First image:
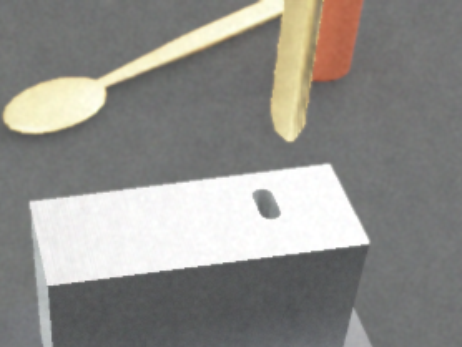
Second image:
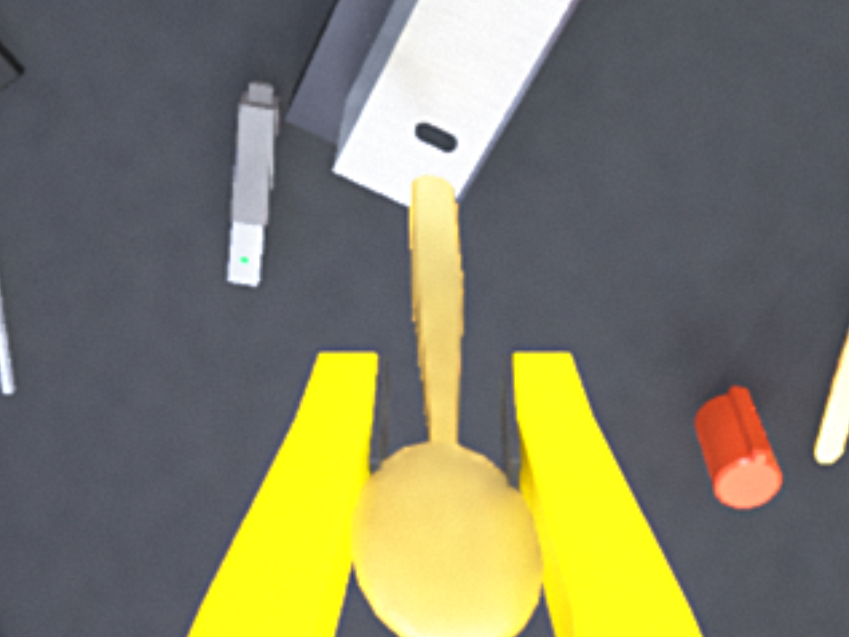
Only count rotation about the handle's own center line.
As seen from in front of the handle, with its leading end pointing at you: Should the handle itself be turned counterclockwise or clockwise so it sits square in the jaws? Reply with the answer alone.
Clockwise
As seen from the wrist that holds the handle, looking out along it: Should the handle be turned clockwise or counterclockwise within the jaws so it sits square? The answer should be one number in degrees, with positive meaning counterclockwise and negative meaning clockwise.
10
